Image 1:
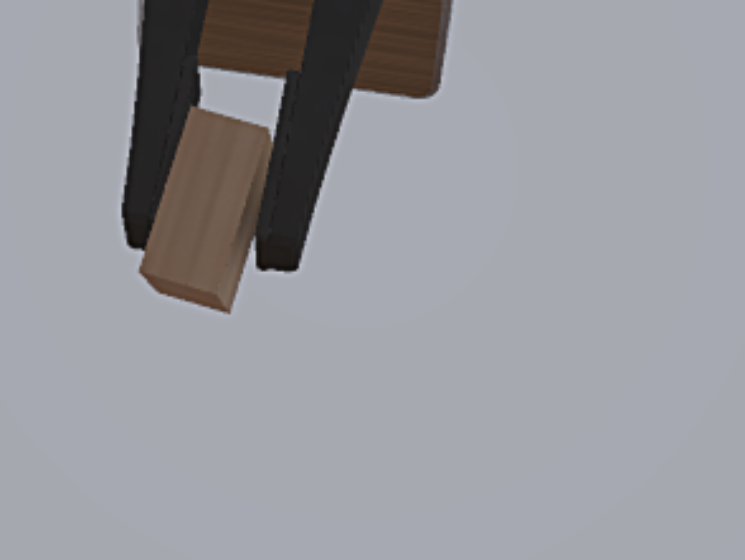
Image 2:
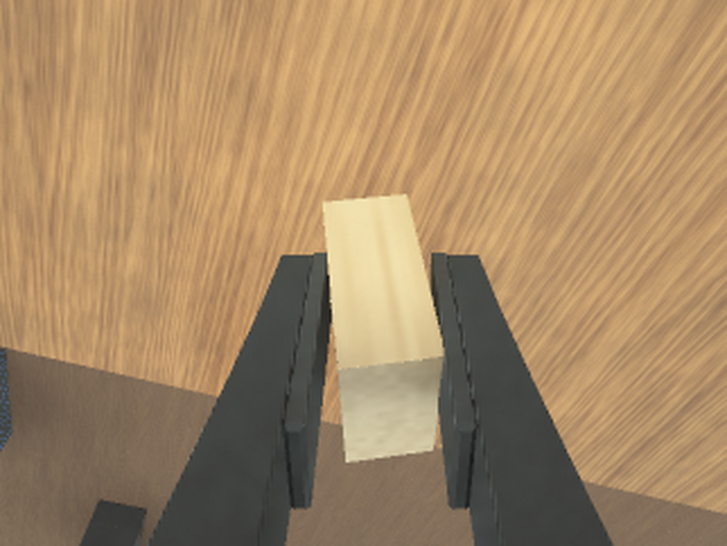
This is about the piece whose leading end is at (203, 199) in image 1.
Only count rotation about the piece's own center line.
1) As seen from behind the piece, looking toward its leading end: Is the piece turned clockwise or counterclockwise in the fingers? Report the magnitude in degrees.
8° counterclockwise
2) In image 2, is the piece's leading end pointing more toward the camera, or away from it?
away
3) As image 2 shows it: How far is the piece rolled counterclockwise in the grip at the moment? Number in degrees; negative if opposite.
8
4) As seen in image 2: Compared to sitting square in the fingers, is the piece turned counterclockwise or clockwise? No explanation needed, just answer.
counterclockwise
